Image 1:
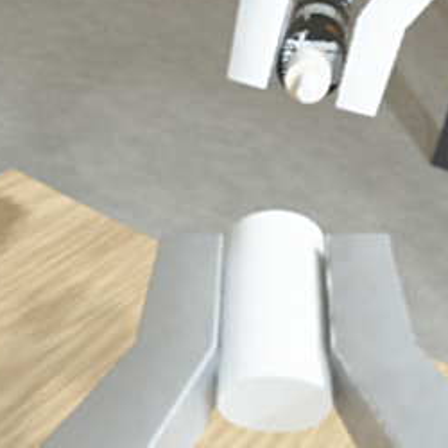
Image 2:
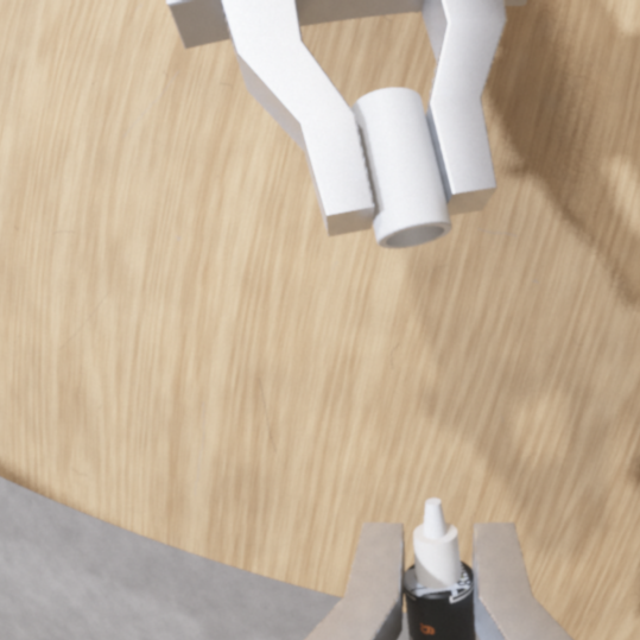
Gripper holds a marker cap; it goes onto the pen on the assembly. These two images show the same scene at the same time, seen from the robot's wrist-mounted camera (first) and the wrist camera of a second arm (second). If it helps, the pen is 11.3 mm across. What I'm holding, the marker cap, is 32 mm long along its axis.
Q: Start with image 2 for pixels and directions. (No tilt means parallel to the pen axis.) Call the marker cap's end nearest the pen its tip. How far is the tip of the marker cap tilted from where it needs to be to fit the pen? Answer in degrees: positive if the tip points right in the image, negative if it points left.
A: +9°
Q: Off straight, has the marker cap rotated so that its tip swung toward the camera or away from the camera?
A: Toward the camera
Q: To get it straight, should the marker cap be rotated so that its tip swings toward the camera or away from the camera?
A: Away from the camera
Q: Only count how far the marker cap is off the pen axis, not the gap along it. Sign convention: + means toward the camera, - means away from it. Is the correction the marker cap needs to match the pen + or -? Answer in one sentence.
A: The correction is +.
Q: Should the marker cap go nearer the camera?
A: Yes
